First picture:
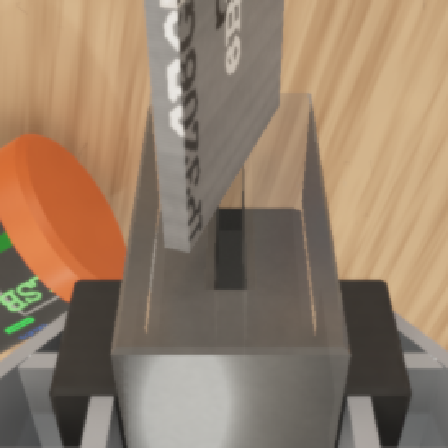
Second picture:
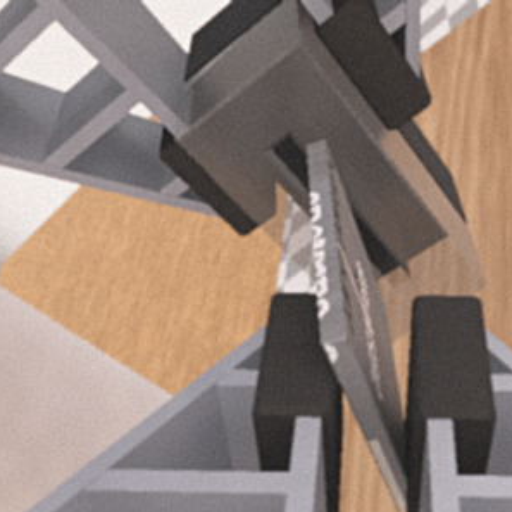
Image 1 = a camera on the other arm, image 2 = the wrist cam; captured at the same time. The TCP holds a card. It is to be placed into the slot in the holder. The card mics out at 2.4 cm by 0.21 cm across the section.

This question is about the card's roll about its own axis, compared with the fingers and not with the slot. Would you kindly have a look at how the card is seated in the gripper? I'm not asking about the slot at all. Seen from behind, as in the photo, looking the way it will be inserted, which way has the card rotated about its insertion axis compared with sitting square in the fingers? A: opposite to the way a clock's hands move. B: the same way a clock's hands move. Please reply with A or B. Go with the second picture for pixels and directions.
A
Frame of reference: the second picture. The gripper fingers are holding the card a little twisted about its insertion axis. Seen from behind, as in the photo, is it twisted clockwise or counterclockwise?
Counterclockwise
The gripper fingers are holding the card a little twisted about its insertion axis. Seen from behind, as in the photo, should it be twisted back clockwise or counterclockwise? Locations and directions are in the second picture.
Clockwise
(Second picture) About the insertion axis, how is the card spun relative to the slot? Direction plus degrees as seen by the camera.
CW 19°
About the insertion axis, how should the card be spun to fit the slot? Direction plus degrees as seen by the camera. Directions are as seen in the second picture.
CCW 19°
